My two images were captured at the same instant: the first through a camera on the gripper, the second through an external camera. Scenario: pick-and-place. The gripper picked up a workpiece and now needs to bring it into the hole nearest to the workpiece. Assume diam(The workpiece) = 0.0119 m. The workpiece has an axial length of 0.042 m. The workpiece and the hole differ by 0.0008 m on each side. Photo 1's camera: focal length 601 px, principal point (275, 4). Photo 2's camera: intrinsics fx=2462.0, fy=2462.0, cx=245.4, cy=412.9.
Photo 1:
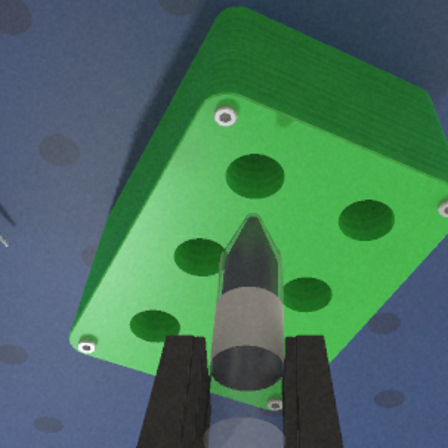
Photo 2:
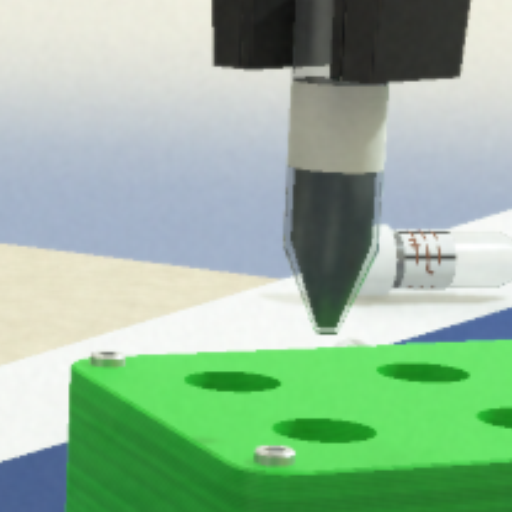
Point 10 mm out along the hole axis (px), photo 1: (253, 210)
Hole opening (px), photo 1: (255, 176)
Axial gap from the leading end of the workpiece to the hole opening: 12.6 mm
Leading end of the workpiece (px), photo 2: (326, 332)
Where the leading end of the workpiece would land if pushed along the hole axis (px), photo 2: (320, 431)
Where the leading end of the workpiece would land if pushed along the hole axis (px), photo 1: (255, 174)
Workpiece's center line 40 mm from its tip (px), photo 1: (244, 429)
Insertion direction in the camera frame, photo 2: [-0.05, 0.97, 0.22]
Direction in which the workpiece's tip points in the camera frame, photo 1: [0.00, -0.46, 0.89]
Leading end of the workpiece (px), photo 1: (253, 217)
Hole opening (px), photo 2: (324, 430)
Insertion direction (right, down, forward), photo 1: [0.00, -0.45, 0.89]
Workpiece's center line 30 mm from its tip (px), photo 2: (339, 91)
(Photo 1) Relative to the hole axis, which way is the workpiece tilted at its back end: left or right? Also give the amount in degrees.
0°
